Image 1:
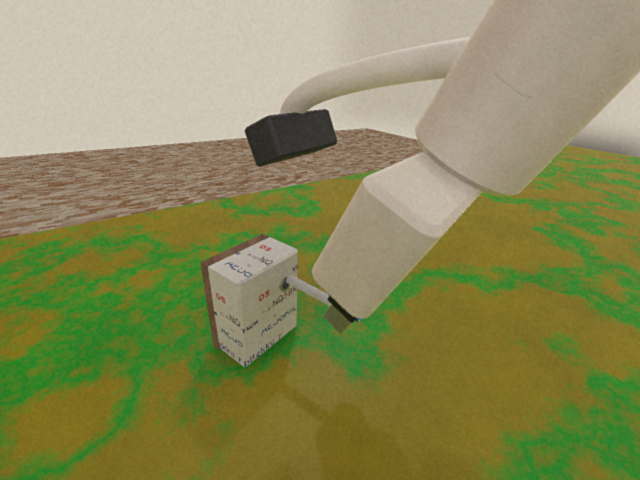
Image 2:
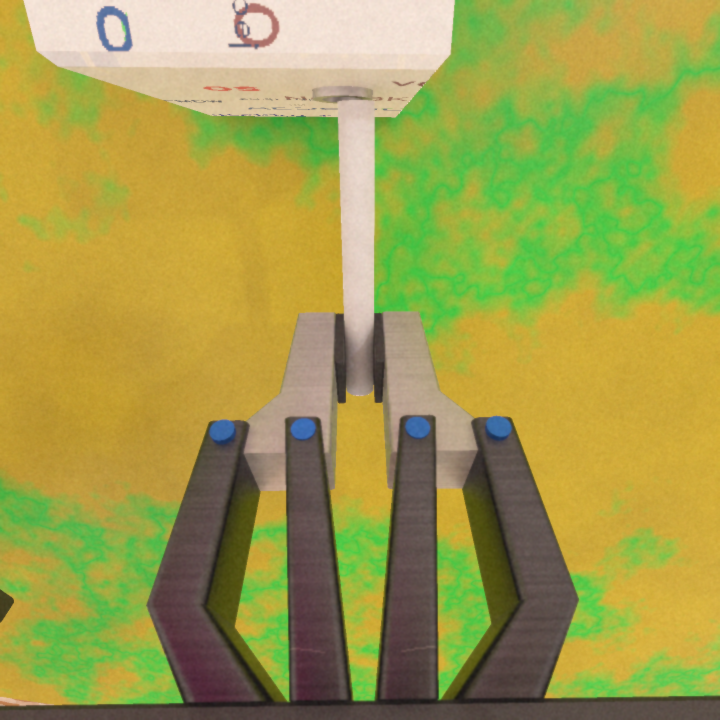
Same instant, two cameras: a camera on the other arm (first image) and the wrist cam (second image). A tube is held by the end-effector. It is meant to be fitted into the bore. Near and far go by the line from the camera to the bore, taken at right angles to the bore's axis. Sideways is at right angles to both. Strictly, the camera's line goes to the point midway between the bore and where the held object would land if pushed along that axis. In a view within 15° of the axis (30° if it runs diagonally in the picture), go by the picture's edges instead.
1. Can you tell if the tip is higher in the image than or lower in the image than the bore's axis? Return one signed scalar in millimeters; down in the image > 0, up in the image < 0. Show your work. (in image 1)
Tip at [289, 278], bore at [286, 284]
Gap along the axis ≈ 0.8 mm
Pushed straight in, it lands at [288, 278]
Its miss has a component of 6.6 px up in the image
Scale that way ≈ 1.28 px/mm
Offset = 6.6 / 1.28 = 5.2 mm
Answer: -5.2
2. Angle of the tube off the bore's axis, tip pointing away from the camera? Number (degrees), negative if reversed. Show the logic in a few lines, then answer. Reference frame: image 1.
Tip at [289, 278]
30 mm back along its center line: [319, 295]
If it were straight, that would be at [319, 294]
The difference has a component of 0.7 px away from the camera
At about 0.62 px/mm, that's 0.7 / 0.62 = 1.1 mm
Its rear end leans asin(1.1 / 30) = 2° that way, so its tip points toward the camera
Answer: -2
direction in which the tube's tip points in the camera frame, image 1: [-0.80, -0.34, 0.49]
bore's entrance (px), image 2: [342, 99]
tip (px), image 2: [356, 101]
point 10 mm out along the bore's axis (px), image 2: [343, 154]
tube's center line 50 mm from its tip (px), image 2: [359, 337]
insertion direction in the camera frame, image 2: [0.01, -0.91, -0.42]
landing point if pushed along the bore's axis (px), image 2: [356, 96]
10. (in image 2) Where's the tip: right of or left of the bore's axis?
right
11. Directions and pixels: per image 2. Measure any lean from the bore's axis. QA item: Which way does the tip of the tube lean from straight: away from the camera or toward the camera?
The tip leans 2° toward the camera.
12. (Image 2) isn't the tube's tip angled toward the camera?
yes
